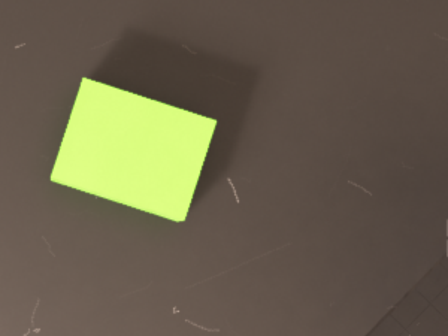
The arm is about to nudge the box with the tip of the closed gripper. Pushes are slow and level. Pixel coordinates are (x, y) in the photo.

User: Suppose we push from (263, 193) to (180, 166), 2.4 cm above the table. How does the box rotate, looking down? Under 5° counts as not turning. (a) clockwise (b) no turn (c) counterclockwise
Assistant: b
